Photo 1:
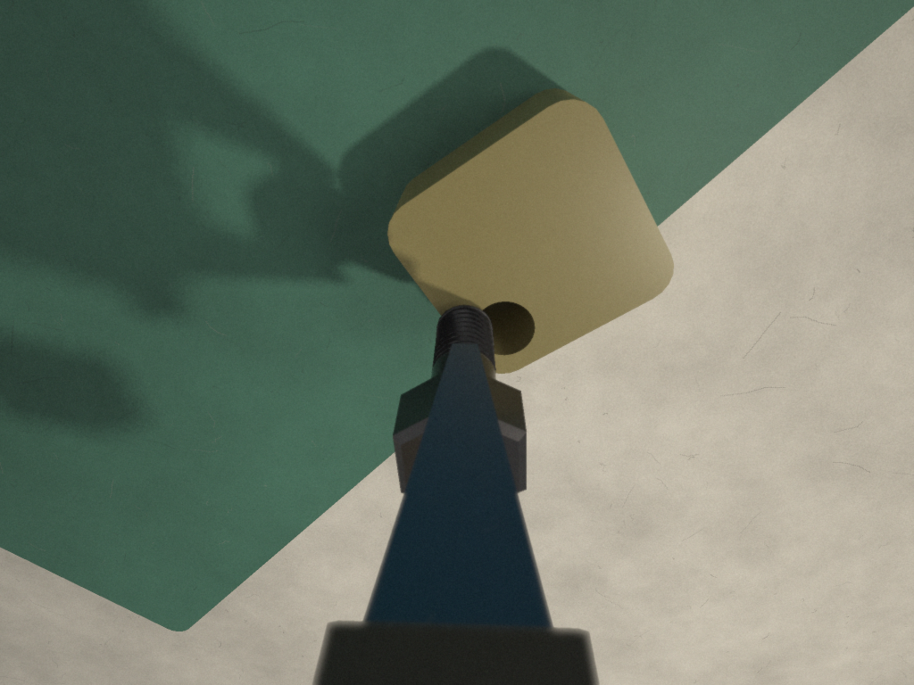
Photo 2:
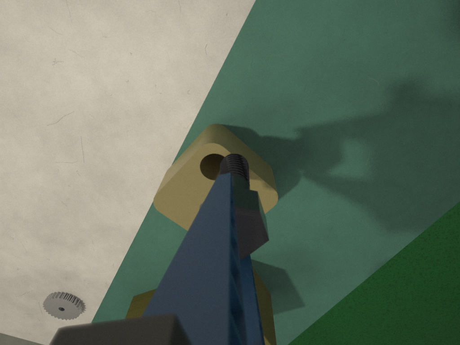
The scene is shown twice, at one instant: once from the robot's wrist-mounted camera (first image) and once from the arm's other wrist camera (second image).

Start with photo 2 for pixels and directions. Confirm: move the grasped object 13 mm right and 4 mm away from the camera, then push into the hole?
Not yet. That move goes the wrong way. Move the grasped object 13 mm left and 4 mm away from the camera. Then guide it straight in.
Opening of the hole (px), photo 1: (504, 329)
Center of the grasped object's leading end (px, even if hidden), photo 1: (464, 328)
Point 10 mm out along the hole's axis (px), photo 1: (505, 342)
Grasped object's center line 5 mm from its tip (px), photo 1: (464, 335)
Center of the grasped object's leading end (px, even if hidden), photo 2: (234, 165)
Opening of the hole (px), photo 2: (215, 167)
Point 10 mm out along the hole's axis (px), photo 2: (213, 174)
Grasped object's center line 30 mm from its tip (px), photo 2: (233, 188)
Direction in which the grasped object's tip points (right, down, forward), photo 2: [0.03, -0.49, 0.87]
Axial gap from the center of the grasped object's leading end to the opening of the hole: 2 mm
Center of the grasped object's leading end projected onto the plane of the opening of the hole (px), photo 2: (234, 164)
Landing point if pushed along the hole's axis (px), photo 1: (464, 326)
